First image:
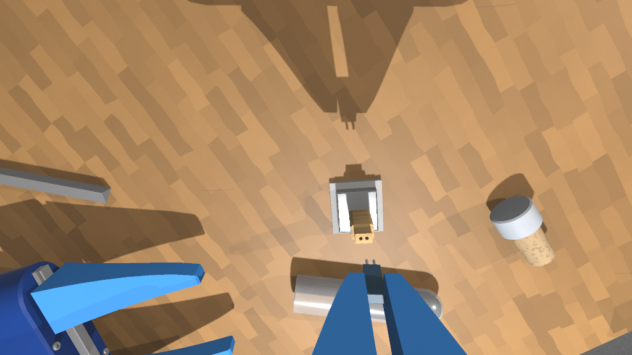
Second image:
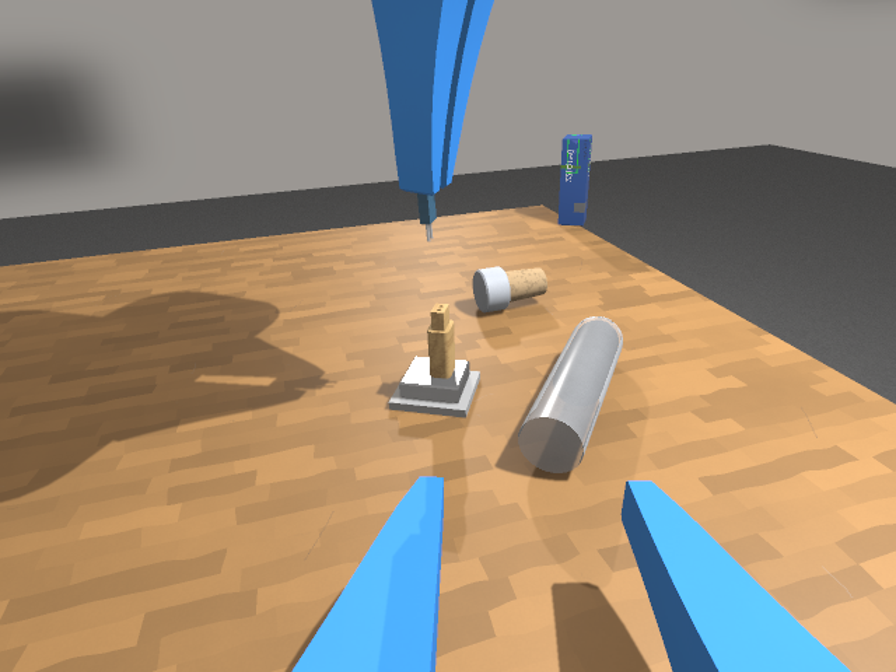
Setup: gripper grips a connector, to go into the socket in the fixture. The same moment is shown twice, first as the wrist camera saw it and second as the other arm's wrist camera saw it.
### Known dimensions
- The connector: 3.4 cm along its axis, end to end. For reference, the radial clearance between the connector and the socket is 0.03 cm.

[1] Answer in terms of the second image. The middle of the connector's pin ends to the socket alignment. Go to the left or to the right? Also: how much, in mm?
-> 3 mm right

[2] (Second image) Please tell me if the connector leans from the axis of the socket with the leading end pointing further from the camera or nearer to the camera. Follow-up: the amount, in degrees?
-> 1° further

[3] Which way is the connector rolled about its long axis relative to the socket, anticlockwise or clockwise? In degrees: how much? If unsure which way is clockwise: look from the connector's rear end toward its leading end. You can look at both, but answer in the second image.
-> Unclear from this view: somewhere between 21° clockwise and 9° anticlockwise. A closer look or another angle would help.

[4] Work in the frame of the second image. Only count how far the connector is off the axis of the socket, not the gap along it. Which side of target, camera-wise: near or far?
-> Far.

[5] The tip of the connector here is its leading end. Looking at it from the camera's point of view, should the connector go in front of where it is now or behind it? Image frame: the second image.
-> front

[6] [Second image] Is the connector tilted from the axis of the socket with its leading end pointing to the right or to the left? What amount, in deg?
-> 2° right

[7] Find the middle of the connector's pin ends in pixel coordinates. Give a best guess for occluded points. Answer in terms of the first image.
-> (370, 260)

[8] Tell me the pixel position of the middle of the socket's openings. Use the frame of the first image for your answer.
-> (363, 238)

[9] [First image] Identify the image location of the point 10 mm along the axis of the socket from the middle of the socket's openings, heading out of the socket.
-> (365, 246)

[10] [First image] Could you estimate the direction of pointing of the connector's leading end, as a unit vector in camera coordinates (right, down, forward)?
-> [0.07, -0.25, 0.96]

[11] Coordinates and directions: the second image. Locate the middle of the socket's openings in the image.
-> (439, 308)

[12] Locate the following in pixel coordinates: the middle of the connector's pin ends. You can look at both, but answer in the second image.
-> (430, 239)

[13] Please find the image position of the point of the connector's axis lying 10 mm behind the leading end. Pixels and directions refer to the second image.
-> (428, 216)

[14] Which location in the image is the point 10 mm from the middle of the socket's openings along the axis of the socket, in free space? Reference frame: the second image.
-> (438, 287)

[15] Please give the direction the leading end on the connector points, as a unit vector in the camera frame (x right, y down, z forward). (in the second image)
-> [0.07, 0.88, 0.48]

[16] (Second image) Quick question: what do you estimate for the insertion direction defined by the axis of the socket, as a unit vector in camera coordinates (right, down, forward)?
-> [0.04, 0.89, 0.46]

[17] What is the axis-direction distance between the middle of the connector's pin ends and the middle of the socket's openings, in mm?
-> 32

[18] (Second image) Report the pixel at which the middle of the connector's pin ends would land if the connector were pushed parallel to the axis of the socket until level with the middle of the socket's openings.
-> (433, 306)

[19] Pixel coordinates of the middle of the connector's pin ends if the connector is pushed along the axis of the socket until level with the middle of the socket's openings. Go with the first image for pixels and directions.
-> (364, 233)

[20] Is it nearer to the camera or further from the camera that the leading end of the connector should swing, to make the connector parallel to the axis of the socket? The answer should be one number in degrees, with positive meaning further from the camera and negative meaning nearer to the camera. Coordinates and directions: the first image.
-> -2
